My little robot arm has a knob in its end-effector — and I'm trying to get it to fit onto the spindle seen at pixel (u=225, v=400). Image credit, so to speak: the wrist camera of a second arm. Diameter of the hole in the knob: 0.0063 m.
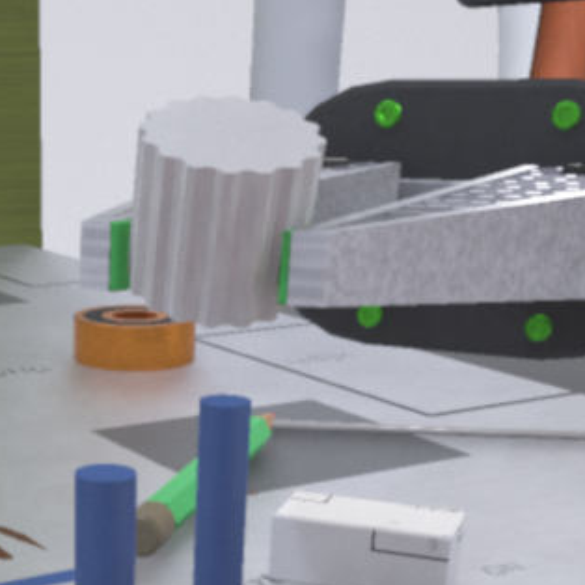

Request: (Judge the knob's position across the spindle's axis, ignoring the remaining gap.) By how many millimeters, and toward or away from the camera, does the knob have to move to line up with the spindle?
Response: 19.7 mm toward the camera.
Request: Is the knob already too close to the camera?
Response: No
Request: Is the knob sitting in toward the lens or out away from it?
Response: out
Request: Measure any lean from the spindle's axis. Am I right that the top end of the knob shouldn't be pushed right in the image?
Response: Yes
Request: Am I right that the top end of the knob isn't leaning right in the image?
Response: No
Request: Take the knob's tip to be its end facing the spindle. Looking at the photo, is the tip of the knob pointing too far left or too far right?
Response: It's pointing too far left.
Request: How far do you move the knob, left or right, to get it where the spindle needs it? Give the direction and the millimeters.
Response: 2.1 mm right
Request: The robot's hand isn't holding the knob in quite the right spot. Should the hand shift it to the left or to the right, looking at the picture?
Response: It should shift it to the right.
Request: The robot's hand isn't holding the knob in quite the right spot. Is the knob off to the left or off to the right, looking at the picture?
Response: It's off to the left.
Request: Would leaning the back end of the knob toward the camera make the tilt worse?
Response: Yes
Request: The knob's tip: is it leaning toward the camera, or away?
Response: away
